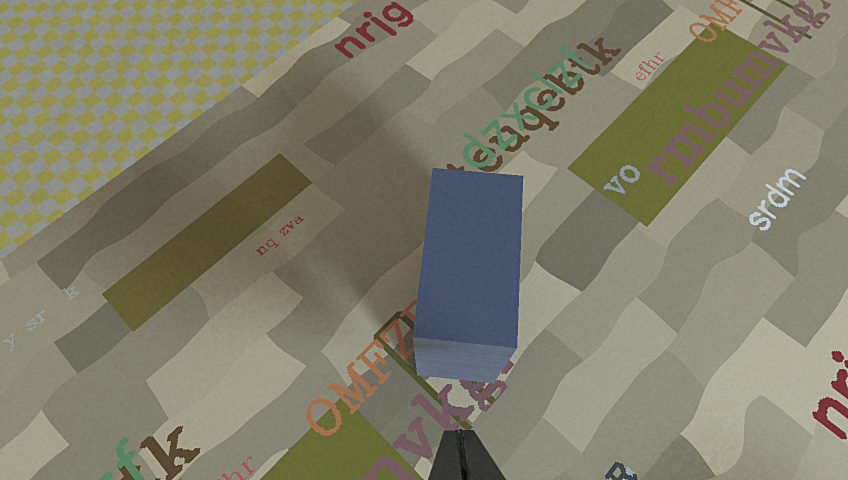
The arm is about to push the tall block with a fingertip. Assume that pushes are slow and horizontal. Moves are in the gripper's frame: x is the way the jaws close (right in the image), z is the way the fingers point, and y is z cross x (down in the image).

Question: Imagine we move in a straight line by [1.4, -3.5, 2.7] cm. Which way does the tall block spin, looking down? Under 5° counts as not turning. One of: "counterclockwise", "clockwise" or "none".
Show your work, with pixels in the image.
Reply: The push goes from [458, 452] to [491, 322].
In the image, it goes mostly up.
The center of mass is at [465, 284]. Projected to the push's height, it's at [468, 271].
The push's line passes right of the center of mass.
Pushing up, right of the center of mass, turns it counterclockwise.
Answer: counterclockwise
